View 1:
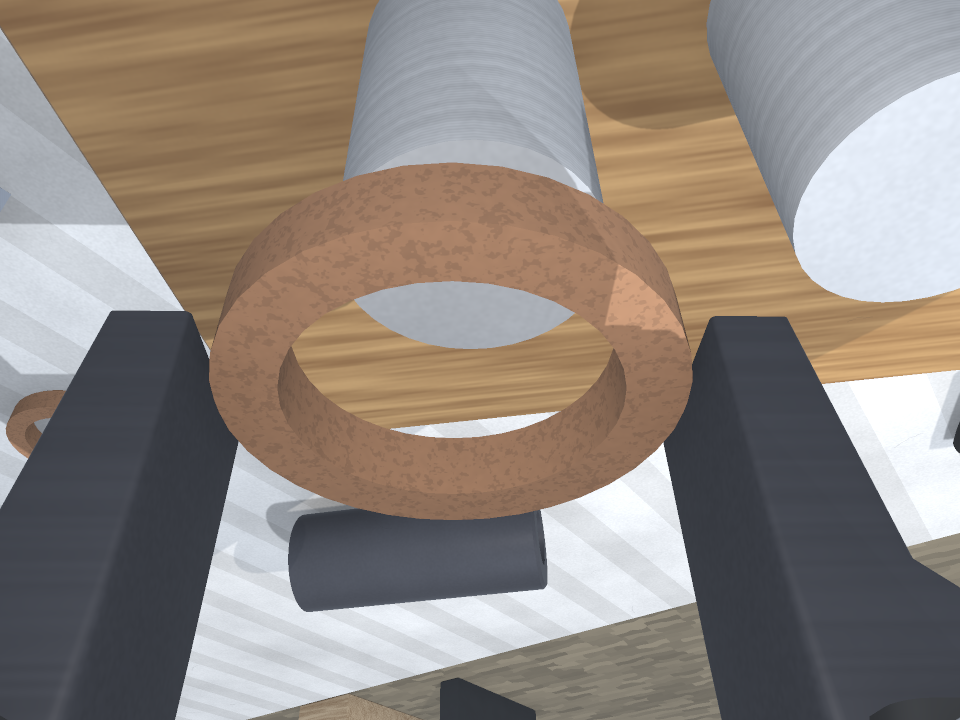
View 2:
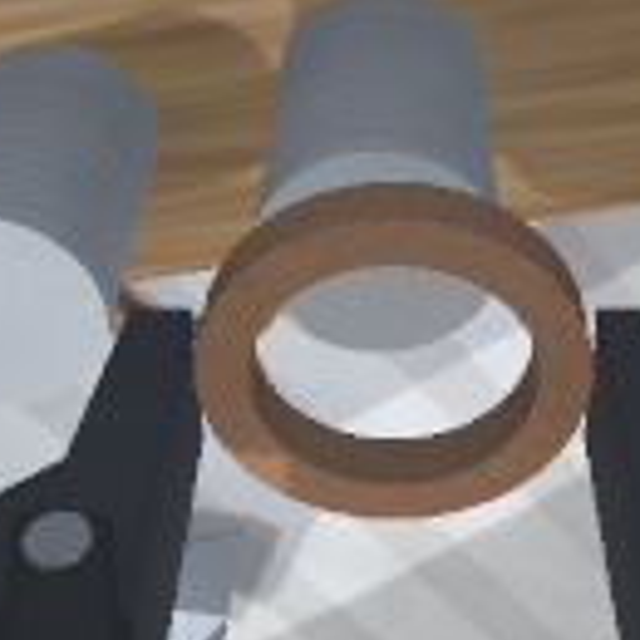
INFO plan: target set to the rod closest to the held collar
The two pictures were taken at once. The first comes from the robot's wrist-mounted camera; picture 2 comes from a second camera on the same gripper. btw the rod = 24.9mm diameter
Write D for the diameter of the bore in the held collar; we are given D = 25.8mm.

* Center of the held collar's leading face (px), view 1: [453, 346]
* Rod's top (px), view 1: [472, 258]
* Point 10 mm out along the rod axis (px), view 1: [473, 341]
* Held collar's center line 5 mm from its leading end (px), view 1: [453, 396]
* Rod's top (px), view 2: [377, 257]
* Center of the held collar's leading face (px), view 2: [393, 337]
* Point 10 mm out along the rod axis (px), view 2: [376, 322]
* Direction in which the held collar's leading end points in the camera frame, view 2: [0.00, -0.54, 0.84]
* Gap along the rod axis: 11.3 mm
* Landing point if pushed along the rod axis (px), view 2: [393, 263]
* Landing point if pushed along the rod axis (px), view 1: [454, 252]
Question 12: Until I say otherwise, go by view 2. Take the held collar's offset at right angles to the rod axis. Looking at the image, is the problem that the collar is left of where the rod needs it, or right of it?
It's right of it.
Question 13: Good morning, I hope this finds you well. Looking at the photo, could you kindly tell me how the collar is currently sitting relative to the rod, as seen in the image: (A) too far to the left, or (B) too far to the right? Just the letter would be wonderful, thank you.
B
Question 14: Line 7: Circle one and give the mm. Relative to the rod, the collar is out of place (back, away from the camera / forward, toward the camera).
Back, away from the camera, 0.7 mm
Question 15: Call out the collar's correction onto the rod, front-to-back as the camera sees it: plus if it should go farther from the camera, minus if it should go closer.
-0.7 mm
